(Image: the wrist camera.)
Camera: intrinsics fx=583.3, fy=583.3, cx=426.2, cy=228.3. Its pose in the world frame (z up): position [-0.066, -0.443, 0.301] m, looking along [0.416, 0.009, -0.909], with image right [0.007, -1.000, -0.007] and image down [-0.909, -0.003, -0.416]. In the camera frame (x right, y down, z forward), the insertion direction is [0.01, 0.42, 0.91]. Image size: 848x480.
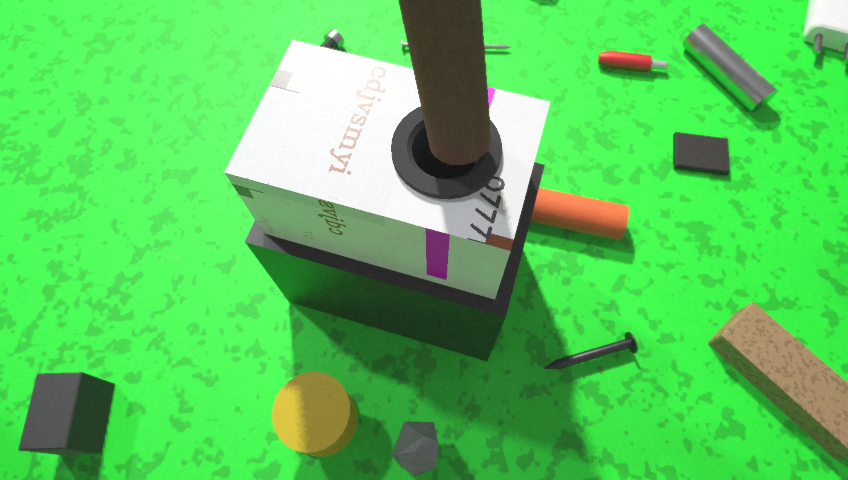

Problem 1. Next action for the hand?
Tilt the held workpiece's tail end 8 degrees to the right and 7 degrees toward the viewer, pivoting on its tip. Move the held workpiece 4 mm to the left and 1 mm away from the viewer. Then slide it straight in.
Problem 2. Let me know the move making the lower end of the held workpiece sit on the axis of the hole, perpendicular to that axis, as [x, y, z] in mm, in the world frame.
[1.6, 4.2, 0.0]
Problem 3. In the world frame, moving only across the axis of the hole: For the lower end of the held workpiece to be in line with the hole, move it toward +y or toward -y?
+y
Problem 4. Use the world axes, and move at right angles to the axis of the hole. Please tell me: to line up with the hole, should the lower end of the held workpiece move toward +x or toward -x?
+x
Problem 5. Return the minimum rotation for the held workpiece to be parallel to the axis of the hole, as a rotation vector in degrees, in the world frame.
[8, -7, 0]
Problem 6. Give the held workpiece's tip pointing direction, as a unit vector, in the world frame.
[-0.12, -0.14, -0.98]
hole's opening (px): (446, 146)
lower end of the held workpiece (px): (460, 140)
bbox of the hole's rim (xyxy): [412, 117, 480, 176]
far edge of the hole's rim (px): (448, 117)
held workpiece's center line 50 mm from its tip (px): (441, 12)
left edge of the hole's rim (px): (412, 144)
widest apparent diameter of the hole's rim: 69 px
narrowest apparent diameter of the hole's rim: 58 px
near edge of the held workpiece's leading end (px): (458, 165)
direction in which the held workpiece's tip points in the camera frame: [0.14, 0.52, 0.84]
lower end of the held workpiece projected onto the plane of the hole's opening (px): (459, 150)
